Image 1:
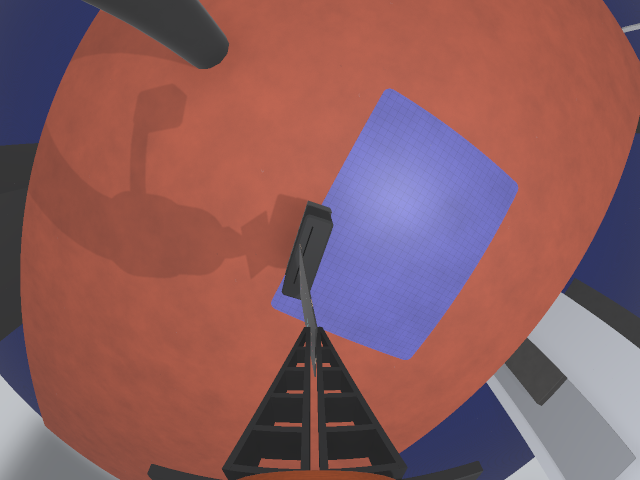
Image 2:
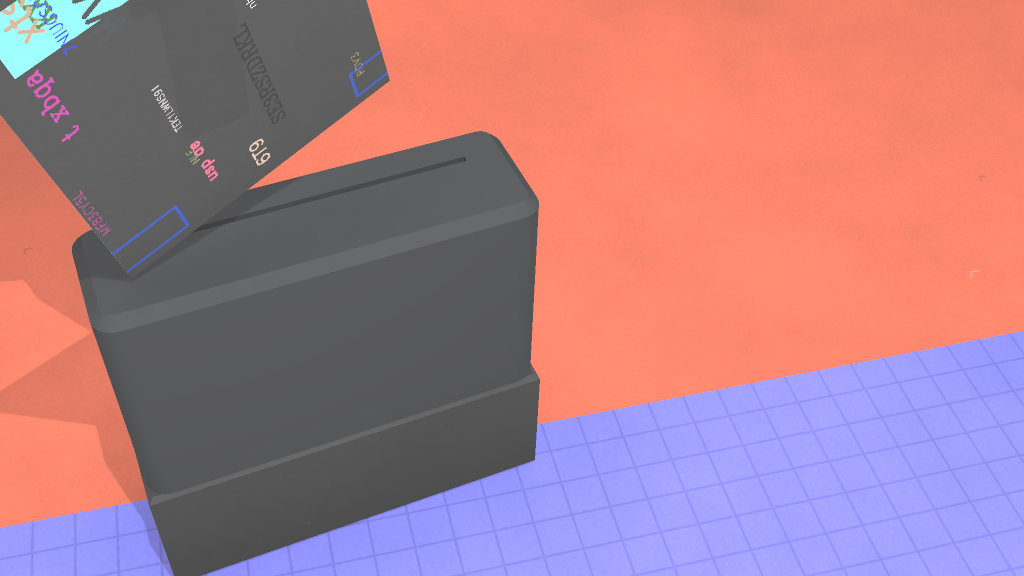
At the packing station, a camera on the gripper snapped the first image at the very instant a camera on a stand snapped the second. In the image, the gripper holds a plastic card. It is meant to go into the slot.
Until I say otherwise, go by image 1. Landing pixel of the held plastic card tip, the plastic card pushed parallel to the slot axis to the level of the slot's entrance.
[300, 265]
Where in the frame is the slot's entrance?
[302, 256]
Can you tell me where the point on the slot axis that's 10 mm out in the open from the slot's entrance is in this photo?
[302, 260]
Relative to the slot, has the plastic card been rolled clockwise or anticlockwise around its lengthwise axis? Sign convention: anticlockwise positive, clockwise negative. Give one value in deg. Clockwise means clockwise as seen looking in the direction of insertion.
18.2
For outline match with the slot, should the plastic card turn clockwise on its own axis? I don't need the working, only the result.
Yes
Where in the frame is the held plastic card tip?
[300, 269]
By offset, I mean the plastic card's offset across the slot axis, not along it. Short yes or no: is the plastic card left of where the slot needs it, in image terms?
Yes
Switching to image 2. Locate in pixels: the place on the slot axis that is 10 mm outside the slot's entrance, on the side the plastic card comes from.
[314, 152]
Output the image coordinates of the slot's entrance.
[319, 196]
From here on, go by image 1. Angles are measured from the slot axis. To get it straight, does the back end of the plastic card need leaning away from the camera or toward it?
Toward the camera
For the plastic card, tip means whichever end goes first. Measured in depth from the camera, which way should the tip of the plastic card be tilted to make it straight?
Away from the camera
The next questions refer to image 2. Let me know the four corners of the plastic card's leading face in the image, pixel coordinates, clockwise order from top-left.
[136, 269], [380, 83], [384, 86], [139, 273]
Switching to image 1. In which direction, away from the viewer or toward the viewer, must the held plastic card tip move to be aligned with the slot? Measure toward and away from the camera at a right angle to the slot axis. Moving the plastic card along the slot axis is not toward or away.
Toward
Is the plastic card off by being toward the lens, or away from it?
Away from the lens, 9.0 mm.
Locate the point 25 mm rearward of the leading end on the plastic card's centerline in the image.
[303, 289]
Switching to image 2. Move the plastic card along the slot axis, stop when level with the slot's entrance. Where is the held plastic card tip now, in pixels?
[270, 212]
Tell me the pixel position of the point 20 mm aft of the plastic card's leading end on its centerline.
[228, 104]
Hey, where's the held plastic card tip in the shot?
[264, 175]
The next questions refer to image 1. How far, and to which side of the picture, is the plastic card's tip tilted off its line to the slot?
10.1° to the left
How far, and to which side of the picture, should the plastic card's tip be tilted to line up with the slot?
10.1° to the right
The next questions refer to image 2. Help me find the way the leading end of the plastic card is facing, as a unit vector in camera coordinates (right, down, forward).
[0.09, 0.45, 0.89]
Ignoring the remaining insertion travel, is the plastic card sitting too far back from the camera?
No.
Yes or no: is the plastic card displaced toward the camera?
Yes
